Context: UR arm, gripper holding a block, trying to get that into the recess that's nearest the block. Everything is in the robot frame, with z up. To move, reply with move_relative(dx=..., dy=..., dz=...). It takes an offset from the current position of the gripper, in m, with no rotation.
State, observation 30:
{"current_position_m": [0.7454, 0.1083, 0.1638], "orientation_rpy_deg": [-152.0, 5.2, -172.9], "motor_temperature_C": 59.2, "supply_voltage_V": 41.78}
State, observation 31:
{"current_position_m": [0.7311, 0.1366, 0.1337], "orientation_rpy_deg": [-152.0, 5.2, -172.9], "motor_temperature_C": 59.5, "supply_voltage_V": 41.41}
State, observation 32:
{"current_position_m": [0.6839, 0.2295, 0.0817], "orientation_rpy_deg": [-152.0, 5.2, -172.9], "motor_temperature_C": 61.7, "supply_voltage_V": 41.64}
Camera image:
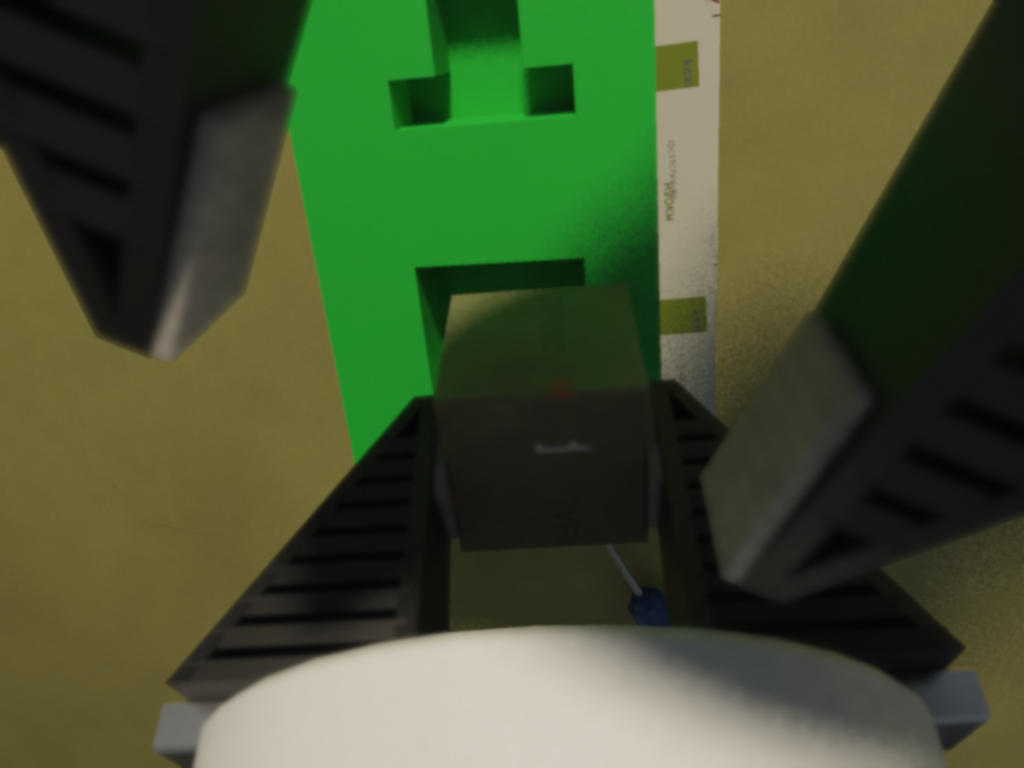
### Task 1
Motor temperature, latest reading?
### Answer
61.7 C
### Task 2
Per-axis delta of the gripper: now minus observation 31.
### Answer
[-0.0472, 0.0929, -0.0520]
